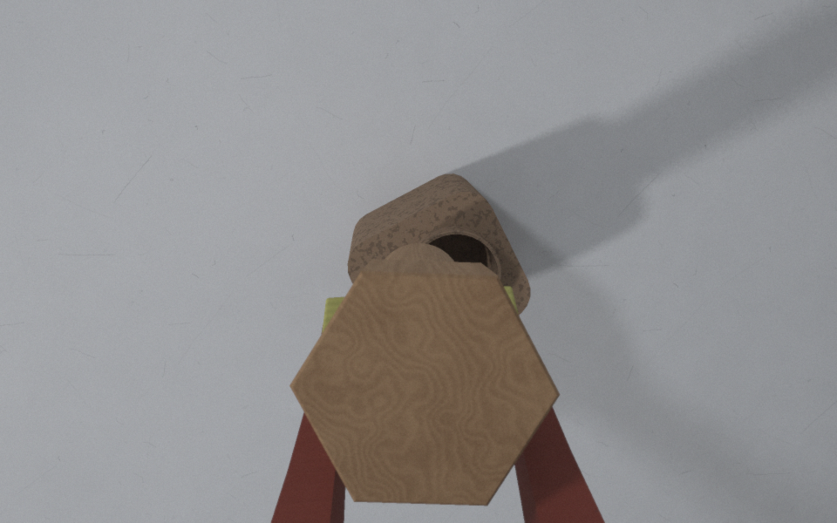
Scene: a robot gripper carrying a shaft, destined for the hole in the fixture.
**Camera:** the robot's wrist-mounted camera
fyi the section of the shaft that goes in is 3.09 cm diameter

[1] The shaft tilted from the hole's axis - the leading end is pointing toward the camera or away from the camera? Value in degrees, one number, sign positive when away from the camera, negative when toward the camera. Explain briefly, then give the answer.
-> Leading end at [418, 286]
50 mm back along its center line: [420, 308]
If it were straight, that would be at [429, 341]
The difference has a component of 33.4 px toward the camera
At about 3.38 px/mm, that's 33.4 / 3.38 = 9.9 mm
Its rear end leans asin(9.9 / 50) = 11° that way, so its leading end points away from the camera
Answer: +11
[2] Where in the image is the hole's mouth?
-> [455, 276]
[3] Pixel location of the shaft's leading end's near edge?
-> [407, 250]
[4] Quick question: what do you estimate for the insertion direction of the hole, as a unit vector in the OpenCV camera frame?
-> [-0.07, -0.26, 0.96]
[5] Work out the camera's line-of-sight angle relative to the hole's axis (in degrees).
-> 18°
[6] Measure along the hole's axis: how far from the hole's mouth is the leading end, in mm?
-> 8.9 mm
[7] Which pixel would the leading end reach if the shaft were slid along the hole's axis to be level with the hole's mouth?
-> [417, 278]
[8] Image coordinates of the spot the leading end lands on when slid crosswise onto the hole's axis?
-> [458, 284]
